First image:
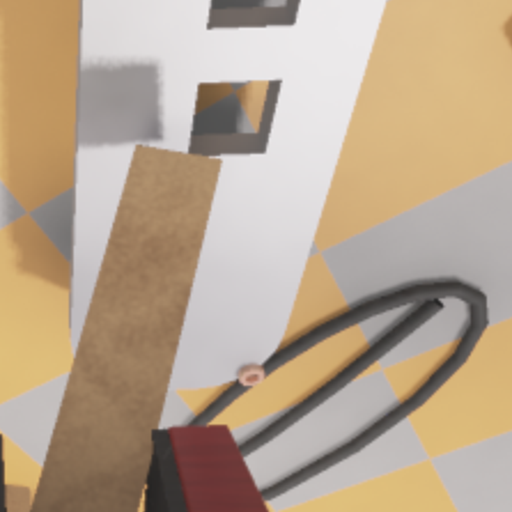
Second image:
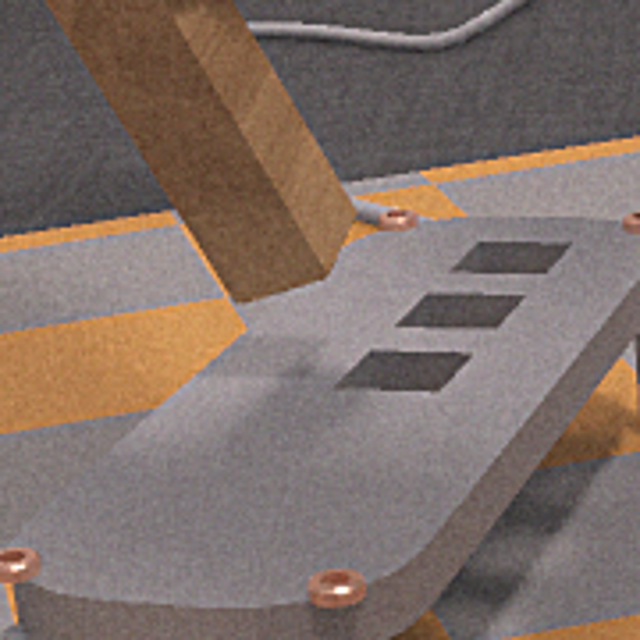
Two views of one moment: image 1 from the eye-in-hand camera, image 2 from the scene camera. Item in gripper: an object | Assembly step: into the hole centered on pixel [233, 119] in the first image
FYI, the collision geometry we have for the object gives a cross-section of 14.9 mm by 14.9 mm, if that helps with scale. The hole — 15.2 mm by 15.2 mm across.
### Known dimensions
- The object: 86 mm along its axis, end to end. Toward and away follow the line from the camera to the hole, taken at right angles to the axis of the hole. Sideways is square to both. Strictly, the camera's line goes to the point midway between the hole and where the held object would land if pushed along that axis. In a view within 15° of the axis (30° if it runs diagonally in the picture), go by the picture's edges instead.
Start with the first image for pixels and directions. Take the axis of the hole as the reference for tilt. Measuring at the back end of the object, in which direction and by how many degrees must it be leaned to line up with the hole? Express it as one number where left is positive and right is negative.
-23°
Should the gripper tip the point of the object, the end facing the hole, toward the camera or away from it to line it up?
Away from it
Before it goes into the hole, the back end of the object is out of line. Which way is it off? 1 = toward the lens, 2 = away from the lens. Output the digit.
2
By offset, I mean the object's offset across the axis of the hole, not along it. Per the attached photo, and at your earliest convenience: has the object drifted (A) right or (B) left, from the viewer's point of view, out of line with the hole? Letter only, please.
B
